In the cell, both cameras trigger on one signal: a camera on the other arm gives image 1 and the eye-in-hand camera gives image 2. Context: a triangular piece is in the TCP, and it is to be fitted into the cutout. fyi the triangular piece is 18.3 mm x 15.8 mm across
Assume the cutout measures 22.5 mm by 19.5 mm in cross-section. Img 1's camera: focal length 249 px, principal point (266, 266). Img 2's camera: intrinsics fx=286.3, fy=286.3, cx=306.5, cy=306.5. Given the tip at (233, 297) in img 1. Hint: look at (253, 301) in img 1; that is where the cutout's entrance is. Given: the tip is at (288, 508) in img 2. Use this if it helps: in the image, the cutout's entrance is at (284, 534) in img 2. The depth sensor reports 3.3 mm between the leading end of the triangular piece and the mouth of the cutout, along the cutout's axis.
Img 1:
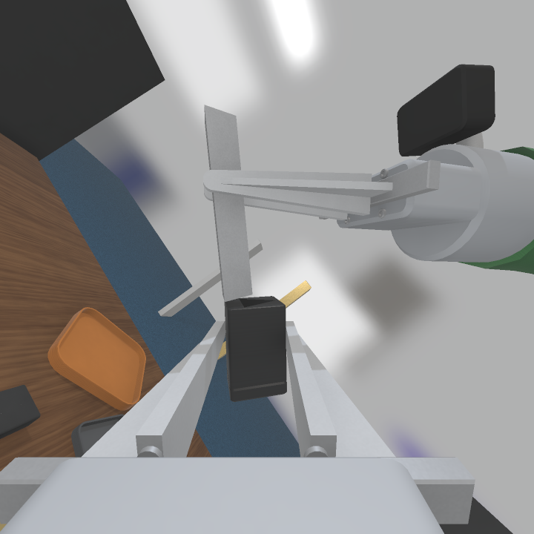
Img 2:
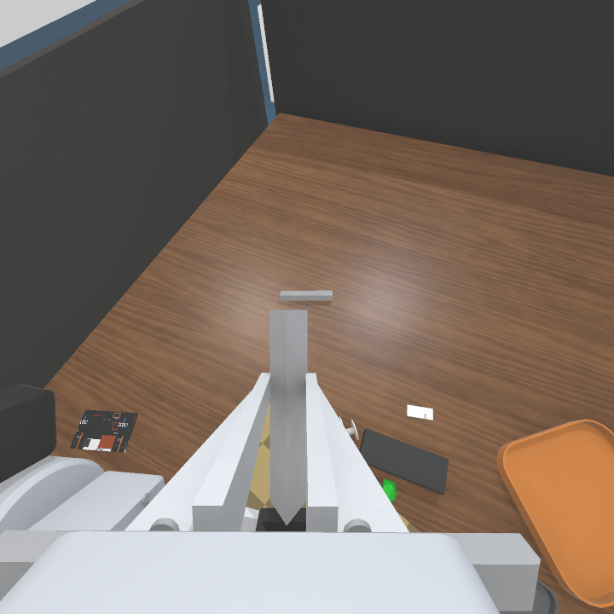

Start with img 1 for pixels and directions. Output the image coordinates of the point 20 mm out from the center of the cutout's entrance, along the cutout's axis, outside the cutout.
(252, 265)
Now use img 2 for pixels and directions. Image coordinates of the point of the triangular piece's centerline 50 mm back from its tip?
(288, 403)
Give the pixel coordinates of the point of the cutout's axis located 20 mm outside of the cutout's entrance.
(285, 491)
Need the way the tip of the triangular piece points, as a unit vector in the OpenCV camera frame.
[0.00, 1.00, 0.03]
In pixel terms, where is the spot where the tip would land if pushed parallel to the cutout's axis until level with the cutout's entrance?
(288, 514)
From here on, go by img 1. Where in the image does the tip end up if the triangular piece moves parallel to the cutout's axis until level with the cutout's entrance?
(233, 303)
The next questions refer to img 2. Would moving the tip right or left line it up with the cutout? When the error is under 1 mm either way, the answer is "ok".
left
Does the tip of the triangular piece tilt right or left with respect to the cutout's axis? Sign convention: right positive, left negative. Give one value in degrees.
0
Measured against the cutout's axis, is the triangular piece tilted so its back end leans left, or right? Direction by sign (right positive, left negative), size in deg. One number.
0
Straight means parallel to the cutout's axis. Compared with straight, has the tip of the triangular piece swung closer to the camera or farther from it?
closer
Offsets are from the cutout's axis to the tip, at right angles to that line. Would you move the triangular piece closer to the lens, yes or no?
Yes
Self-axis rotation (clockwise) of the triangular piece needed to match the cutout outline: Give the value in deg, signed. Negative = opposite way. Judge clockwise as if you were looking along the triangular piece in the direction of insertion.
0
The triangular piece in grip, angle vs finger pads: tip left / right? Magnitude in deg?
right, 1 degree
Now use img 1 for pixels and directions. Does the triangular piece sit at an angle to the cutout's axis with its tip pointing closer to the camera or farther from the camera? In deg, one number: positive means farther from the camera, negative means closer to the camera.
1
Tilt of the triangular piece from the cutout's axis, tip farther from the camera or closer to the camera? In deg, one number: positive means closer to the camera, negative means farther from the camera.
-1
